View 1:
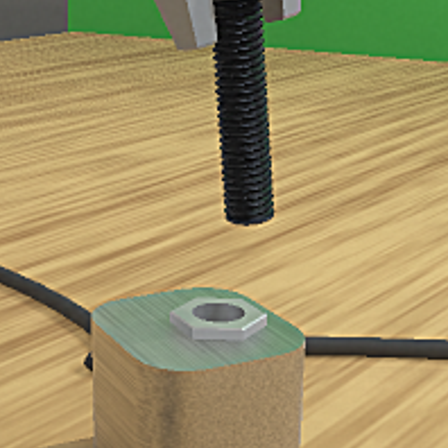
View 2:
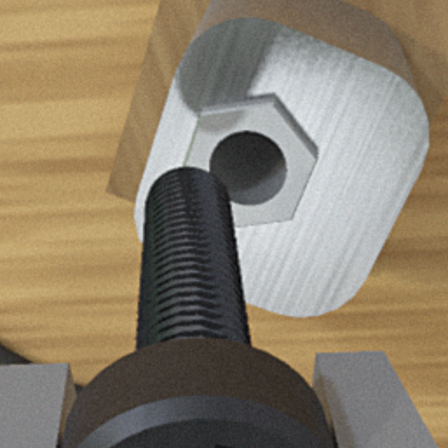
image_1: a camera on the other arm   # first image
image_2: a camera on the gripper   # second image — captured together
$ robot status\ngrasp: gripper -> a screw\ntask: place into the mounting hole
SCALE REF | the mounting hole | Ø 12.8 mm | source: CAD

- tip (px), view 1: (249, 216)
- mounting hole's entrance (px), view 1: (218, 312)
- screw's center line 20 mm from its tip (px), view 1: (244, 136)
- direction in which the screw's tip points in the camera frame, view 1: [0.12, 0.92, 0.38]
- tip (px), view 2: (188, 205)
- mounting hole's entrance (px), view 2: (248, 169)
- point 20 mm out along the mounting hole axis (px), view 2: (239, 218)
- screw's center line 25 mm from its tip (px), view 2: (191, 291)
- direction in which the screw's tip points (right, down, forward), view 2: [-0.12, -0.57, 0.82]
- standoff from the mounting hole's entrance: 23.1 mm
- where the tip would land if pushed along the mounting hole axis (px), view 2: (205, 149)
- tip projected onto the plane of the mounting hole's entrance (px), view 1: (246, 308)
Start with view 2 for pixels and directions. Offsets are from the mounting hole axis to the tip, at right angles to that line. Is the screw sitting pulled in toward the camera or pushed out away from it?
Pulled in toward the camera, 1.4 mm.
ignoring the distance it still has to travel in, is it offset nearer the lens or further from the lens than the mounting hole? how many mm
nearer the lens, 1.4 mm
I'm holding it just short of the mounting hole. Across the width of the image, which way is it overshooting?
To the left.
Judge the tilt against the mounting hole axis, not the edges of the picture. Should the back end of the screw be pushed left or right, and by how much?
Left, 8°
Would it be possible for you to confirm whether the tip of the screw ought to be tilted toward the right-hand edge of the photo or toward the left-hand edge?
It ought to be tilted toward the right-hand edge.
